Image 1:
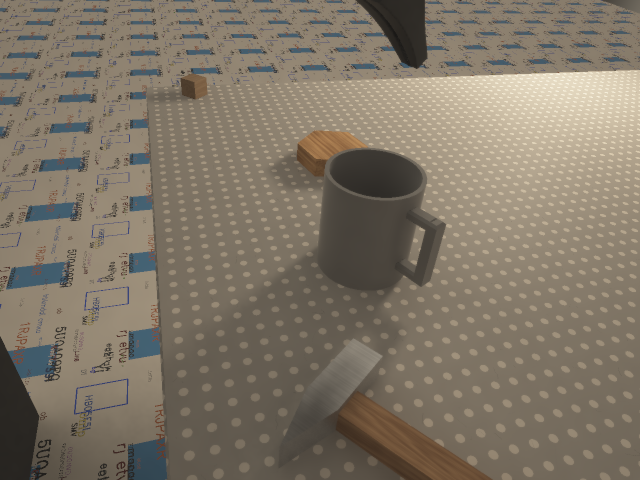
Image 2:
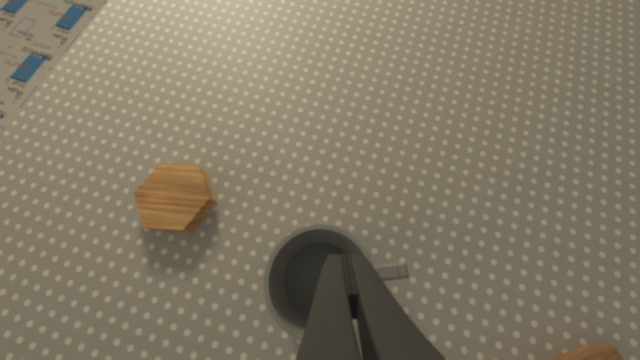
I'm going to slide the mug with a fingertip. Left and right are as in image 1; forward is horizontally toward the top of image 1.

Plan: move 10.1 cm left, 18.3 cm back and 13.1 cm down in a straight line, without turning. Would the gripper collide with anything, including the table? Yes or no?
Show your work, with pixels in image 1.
Path of the gripper's tip: (414, 61) to (233, 405)
Height above the table: 18.1 cm to 5.0 cm
Nothing is in the way.
Answer: No
